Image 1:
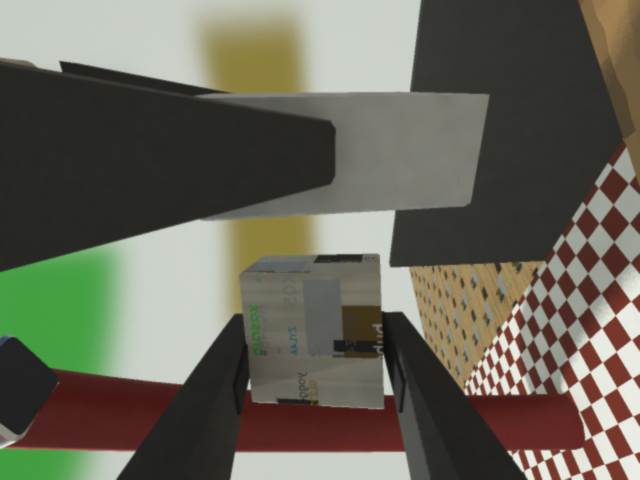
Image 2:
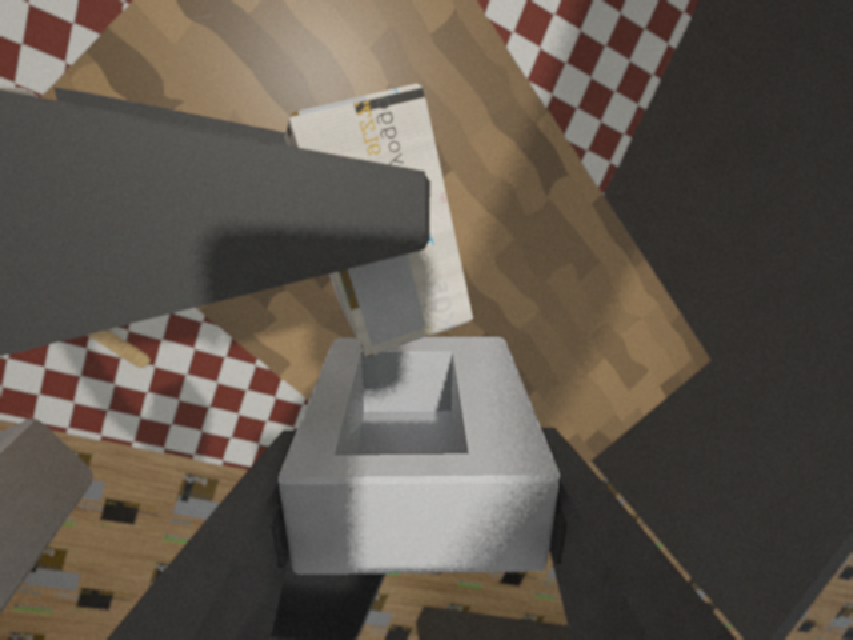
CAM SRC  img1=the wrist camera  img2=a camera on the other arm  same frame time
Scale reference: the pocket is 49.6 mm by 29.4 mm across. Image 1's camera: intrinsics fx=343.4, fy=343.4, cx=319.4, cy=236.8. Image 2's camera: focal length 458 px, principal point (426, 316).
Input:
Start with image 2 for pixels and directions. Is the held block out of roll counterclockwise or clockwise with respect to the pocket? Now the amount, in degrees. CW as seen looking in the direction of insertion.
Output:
17.2° counterclockwise
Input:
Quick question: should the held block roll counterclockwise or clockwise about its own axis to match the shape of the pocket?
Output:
Clockwise
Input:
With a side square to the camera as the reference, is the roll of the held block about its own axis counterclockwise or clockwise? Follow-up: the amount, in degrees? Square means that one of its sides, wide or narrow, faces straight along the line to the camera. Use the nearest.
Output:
9.0° counterclockwise
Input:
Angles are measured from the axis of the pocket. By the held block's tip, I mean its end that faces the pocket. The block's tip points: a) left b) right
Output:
b
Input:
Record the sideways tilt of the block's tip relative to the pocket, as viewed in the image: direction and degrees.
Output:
Right, 13.4°
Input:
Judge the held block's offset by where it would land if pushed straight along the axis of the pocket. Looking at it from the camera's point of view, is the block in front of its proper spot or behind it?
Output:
front
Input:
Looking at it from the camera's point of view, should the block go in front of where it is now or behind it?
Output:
behind
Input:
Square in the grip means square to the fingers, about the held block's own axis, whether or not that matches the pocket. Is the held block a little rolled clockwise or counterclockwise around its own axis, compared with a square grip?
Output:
Counterclockwise
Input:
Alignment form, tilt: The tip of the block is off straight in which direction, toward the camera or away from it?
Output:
The tip is off straight by 1.6° toward the camera.
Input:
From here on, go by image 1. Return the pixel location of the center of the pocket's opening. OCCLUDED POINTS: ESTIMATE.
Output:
(318, 187)
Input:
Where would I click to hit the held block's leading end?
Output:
(313, 262)
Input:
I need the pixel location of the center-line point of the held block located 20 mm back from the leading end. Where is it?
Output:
(317, 318)
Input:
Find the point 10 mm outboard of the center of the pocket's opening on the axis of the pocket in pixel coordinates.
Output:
(319, 217)
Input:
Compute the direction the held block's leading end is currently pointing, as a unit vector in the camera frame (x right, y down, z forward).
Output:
[-0.06, -0.98, -0.18]
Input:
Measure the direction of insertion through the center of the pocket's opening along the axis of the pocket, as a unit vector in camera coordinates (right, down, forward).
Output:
[-0.01, -0.92, -0.40]
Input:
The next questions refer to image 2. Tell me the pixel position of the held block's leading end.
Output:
(395, 310)
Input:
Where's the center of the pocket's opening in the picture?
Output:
(404, 393)
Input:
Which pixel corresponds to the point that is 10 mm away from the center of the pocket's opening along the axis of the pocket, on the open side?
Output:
(404, 360)
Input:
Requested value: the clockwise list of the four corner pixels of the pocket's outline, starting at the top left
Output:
(360, 351), (453, 351), (469, 454), (334, 455)
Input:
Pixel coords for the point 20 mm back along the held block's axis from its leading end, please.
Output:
(372, 230)
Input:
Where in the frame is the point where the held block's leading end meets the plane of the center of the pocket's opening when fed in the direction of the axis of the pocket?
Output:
(397, 398)
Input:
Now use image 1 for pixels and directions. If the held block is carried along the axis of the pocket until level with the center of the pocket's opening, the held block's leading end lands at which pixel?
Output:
(312, 189)
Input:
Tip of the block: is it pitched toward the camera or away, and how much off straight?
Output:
Away, 13.2°
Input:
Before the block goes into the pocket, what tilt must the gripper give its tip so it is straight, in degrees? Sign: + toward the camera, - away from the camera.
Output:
+13.2°
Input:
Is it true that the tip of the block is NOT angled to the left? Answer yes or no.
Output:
no
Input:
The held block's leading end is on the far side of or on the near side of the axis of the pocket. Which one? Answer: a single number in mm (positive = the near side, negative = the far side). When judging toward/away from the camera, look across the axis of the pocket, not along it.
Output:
+2
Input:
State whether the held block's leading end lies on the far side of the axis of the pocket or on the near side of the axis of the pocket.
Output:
Near side
